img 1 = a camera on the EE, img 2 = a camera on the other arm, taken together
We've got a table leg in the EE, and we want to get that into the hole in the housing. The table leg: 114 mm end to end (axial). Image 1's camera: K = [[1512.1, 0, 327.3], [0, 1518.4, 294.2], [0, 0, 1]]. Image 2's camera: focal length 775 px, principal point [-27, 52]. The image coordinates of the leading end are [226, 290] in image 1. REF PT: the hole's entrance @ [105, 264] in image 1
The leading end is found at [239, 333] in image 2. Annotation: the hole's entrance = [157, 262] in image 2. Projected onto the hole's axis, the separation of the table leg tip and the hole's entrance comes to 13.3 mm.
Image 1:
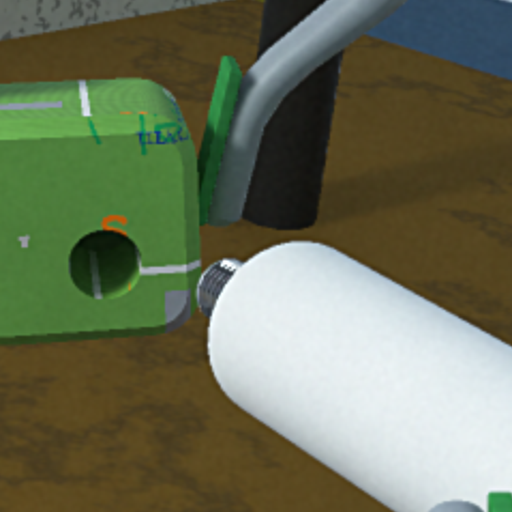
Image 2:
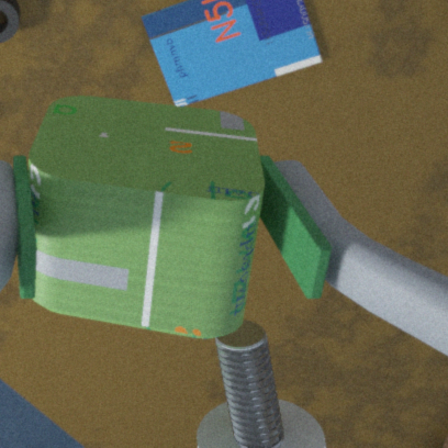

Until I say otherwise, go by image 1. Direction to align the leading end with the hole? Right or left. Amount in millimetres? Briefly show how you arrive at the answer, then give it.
Leading end at [226, 290], hole at [105, 264]
Gap along the axis ≈ 13.3 mm
Pushed straight in, it lands at [216, 261]
Its miss has a component of 108.3 px right
Scale that way ≈ 6.57 px/mm
Offset = 108.3 / 6.57 = 16.5 mm
So: Left, 16.5 mm
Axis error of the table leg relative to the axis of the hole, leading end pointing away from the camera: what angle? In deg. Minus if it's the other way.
+1
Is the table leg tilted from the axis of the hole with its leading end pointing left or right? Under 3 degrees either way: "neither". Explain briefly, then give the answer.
Leading end at [226, 290]
50 mm back along its center line: [388, 390]
If it were straight, that would be at [277, 436]
The difference has a component of 120.4 px right
At about 8.56 px/mm, that's 120.4 / 8.56 = 14.1 mm
Its tail end leans asin(14.1 / 50) = 16° that way, so its leading end points left
So: Left
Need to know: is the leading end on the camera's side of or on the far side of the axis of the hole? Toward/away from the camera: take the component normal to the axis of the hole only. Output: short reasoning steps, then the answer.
Image 1: leading end at [226, 290], hole at [105, 264]
Image 2: leading end at [239, 333], hole at [157, 262]
Let g be the gap along the axis, d the offset away from image 1's camera, and s the offset to the right in image 1
s ≈ 16.5 mm
In image 1 it looks 6.1 mm out along the axis: 0.32 g + 0.94 d - 0.1 s = 6.1
In image 2 it looks 10.5 mm out along the axis: 0.83 g - 0.55 d + 0.09 s = 10.5
Solving: g = 13.3 mm, d = 3.7 mm
So: Far side
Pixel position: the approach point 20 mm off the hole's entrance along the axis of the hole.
[111, 310]
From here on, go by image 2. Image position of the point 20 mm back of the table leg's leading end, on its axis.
[256, 422]
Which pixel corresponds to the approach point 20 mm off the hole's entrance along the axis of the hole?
[147, 347]
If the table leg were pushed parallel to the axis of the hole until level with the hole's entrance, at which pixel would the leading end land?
[248, 275]
